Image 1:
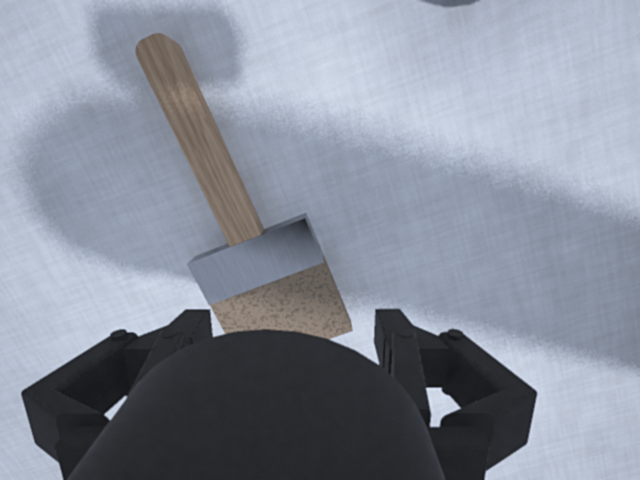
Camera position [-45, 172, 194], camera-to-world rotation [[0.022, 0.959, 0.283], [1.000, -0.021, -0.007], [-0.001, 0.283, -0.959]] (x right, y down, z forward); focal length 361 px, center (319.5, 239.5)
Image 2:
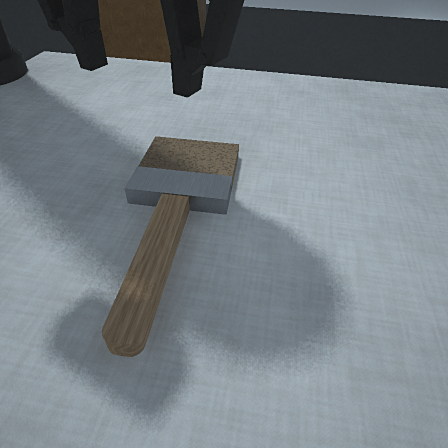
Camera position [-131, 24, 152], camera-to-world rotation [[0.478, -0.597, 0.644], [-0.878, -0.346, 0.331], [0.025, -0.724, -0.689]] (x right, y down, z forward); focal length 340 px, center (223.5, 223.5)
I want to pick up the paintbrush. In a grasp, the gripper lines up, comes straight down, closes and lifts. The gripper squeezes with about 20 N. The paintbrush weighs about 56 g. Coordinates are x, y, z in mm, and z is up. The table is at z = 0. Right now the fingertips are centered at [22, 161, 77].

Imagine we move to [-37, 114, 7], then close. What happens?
It's held firmly, and lifts cleanly.
